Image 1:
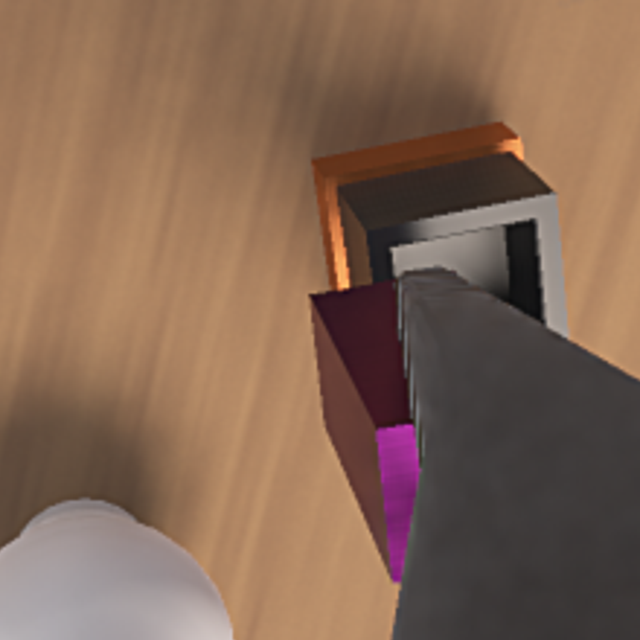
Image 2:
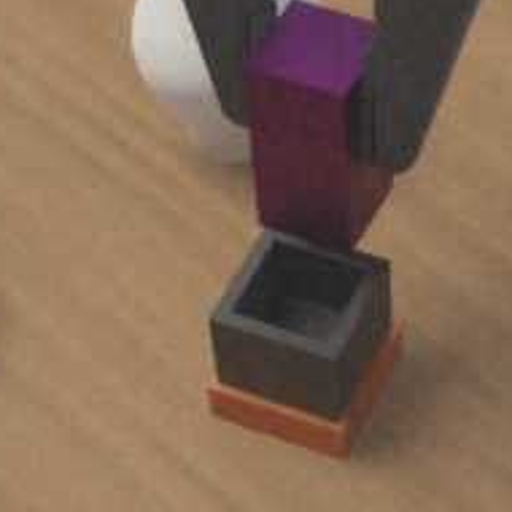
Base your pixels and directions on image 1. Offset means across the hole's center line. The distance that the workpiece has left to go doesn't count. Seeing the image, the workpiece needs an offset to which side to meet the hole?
The right

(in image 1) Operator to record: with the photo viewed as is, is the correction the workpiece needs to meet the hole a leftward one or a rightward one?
Rightward

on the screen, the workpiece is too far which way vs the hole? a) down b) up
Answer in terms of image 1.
a
